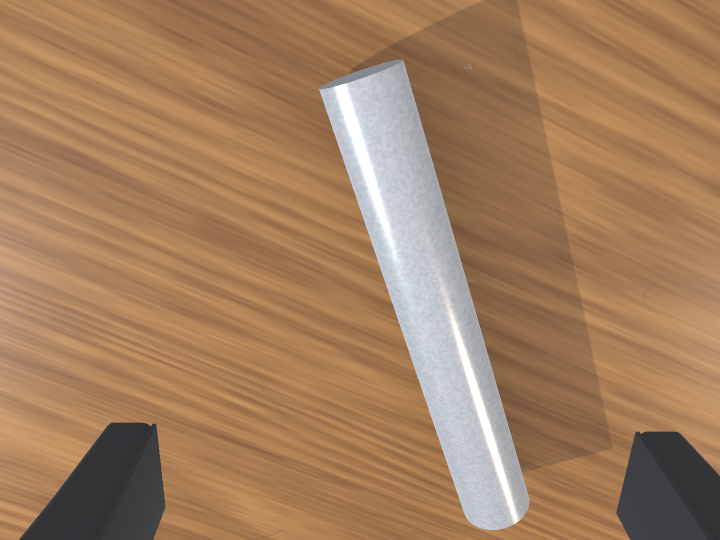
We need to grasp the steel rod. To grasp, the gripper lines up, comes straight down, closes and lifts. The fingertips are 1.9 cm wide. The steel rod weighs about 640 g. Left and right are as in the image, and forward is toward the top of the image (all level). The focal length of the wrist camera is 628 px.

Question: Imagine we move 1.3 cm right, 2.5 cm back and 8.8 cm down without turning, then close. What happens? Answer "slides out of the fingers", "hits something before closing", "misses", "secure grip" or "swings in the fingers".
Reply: slides out of the fingers

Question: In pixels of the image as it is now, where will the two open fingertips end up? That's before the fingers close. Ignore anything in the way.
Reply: [287, 345] and [543, 350]

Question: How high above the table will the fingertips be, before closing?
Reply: 2.0 cm

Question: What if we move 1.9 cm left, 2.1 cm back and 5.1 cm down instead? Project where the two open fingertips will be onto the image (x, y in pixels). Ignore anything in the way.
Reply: [151, 401] and [465, 407]
